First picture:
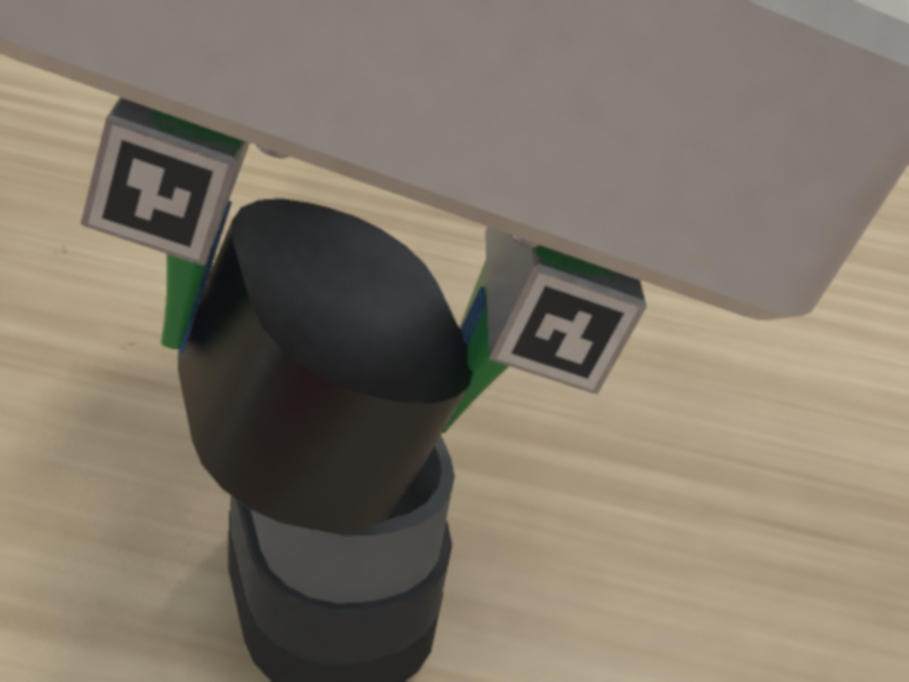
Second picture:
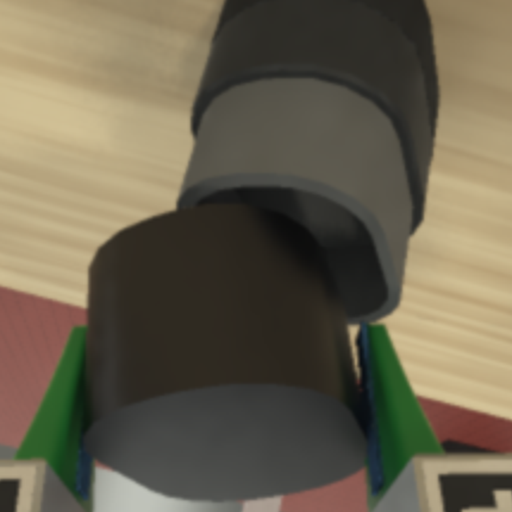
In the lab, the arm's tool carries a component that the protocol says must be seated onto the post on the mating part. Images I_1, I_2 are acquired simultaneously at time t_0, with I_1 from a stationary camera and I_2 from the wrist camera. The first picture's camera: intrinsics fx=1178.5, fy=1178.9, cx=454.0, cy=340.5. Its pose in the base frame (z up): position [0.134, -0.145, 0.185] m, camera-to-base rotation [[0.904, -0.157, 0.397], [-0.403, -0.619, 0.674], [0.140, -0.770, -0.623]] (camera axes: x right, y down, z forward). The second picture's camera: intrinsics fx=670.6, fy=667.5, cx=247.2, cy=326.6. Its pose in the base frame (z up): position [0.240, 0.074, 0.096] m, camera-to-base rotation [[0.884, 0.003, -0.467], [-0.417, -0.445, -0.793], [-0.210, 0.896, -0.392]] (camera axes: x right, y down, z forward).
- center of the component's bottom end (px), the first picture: [289, 419]
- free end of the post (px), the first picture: [348, 434]
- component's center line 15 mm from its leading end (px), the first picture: [323, 351]
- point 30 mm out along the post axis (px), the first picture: [363, 296]
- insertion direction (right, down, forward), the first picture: [-0.14, 0.77, 0.62]
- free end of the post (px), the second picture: [292, 263]
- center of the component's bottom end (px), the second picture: [225, 300]
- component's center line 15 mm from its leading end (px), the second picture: [232, 382]
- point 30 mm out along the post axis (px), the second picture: [254, 441]
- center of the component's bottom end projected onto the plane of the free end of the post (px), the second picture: [234, 266]
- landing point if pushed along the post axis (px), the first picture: [287, 447]
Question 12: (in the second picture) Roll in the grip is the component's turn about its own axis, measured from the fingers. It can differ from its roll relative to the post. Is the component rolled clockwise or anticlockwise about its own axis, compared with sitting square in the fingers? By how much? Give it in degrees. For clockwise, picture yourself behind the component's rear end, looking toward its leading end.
anticlockwise, 19°
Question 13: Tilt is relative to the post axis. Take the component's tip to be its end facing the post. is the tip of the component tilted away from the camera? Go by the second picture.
yes
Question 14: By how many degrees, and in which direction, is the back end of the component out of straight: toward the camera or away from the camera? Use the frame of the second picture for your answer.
8°, toward the camera
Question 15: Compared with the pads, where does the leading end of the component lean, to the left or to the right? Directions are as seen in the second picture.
left
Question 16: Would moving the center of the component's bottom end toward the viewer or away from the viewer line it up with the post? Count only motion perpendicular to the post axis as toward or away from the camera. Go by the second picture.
toward
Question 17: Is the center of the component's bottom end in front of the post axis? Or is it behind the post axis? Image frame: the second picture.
behind
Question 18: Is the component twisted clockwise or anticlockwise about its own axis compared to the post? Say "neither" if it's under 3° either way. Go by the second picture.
neither
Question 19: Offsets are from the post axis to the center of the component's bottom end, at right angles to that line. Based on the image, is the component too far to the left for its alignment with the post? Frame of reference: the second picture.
Yes
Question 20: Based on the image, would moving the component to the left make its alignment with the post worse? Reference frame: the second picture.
Yes
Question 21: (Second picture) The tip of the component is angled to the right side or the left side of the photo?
It is angled to the left side.
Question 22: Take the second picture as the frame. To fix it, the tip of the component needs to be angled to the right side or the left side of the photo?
It needs to be angled to the right side.
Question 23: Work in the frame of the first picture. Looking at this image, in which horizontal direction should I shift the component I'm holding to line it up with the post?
To the right.
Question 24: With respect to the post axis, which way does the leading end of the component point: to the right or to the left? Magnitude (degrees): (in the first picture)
left, 17°
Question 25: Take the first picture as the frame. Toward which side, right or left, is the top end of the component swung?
right
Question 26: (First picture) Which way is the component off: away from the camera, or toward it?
toward
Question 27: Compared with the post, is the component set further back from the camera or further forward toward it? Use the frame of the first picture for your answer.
Further forward
